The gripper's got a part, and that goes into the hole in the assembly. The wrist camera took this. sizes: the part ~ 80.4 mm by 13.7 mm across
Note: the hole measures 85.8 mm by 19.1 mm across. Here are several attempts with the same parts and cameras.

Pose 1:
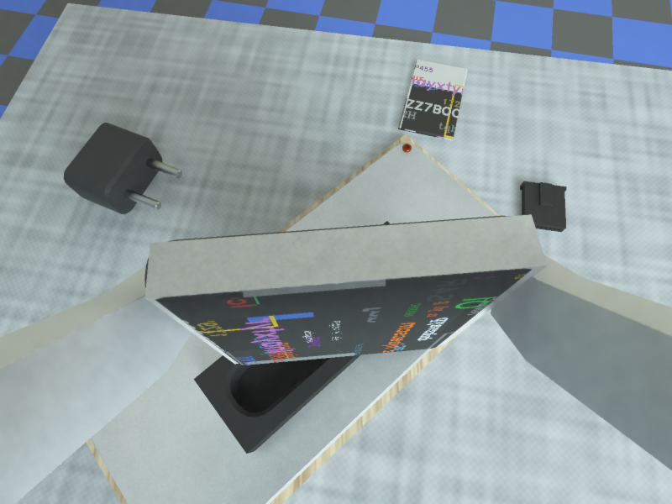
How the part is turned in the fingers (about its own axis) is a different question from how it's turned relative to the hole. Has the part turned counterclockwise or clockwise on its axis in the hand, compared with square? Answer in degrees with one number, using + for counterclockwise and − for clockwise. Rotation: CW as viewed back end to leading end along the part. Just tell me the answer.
3.6
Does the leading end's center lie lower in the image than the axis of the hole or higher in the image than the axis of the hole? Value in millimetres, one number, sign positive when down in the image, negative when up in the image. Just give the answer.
6
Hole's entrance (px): (324, 325)
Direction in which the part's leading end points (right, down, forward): [-0.01, 0.40, 0.92]

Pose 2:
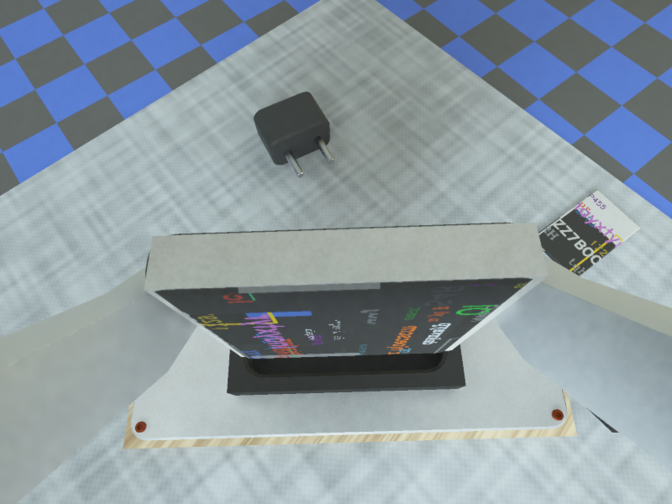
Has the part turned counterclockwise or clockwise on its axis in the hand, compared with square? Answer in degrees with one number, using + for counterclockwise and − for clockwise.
0.0
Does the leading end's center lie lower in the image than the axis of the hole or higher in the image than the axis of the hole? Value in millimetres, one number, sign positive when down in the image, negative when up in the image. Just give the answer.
0
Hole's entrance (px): (344, 348)
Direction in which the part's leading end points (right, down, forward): [0.02, 0.39, 0.92]

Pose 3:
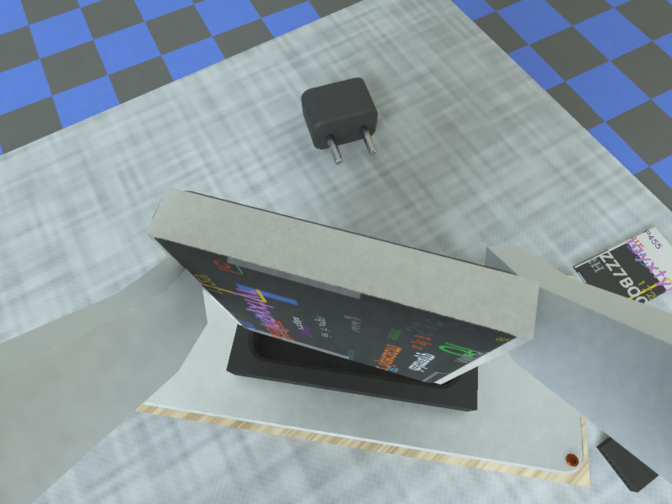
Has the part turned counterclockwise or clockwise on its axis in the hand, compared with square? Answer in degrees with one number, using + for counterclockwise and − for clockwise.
-18.0
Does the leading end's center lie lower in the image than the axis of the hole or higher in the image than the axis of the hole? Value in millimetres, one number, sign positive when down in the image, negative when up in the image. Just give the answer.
-1
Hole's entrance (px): (354, 347)
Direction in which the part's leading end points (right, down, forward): [0.02, 0.39, 0.92]

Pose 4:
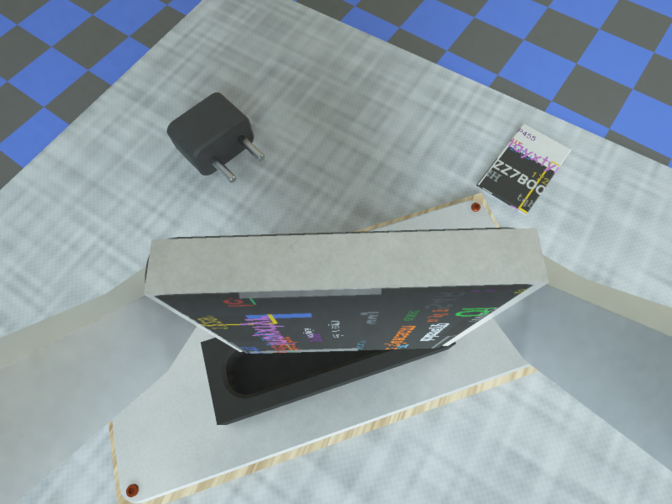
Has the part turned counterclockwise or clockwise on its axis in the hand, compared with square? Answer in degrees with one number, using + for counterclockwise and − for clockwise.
0.0
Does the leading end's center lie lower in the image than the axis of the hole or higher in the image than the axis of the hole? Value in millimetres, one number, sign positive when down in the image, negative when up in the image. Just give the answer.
-1
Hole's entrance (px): (327, 342)
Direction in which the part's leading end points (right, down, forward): [0.01, 0.36, 0.93]

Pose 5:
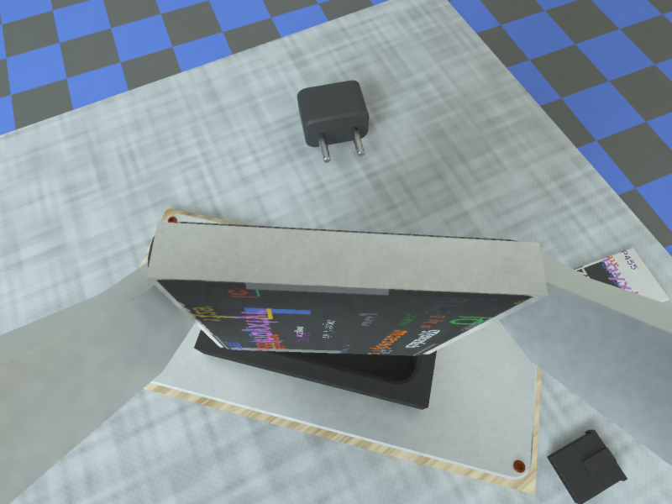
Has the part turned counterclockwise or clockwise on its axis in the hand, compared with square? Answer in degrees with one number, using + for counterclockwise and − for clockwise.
-2.7
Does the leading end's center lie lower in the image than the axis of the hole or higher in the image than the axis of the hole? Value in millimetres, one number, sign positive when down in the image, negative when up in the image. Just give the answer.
3
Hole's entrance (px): (317, 337)
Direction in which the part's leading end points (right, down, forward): [-0.09, 0.37, 0.93]

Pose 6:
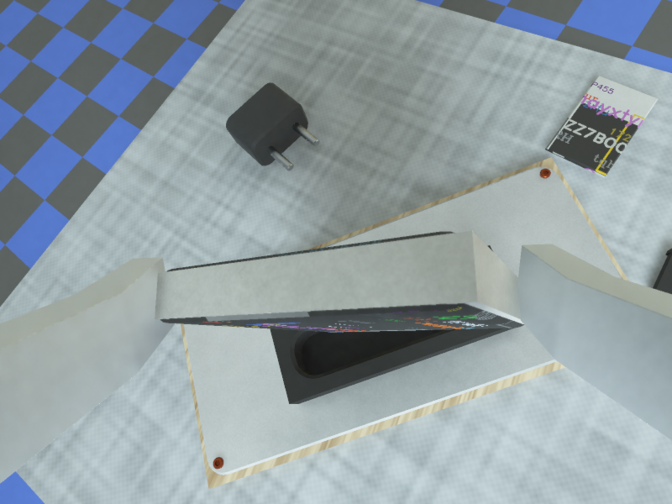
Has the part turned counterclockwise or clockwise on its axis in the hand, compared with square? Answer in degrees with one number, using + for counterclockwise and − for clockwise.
-1.8
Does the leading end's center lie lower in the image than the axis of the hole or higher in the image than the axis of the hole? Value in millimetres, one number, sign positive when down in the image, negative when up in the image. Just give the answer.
-1
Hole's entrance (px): (391, 323)
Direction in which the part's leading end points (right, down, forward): [0.50, 0.19, 0.84]

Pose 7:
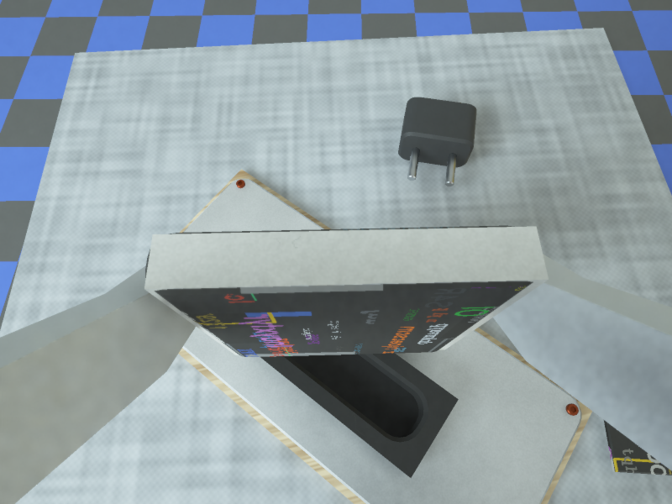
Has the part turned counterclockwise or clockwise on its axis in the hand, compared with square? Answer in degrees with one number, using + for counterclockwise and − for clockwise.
0.0
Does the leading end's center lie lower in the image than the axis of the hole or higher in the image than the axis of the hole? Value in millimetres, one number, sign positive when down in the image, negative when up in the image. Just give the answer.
-5
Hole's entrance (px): (328, 355)
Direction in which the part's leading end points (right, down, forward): [-0.01, 0.38, 0.92]

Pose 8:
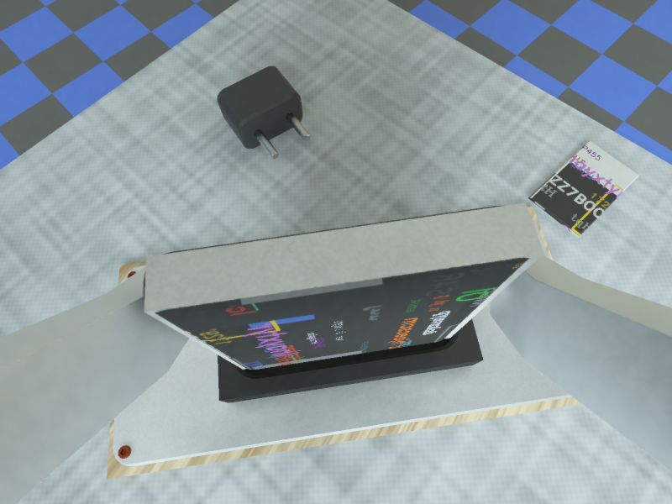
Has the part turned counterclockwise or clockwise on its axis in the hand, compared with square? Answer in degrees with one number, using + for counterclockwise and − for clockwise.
6.8
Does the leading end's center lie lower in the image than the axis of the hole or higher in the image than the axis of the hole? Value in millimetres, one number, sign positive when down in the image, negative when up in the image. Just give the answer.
1
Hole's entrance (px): (345, 335)
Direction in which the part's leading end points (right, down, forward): [0.02, 0.39, 0.92]
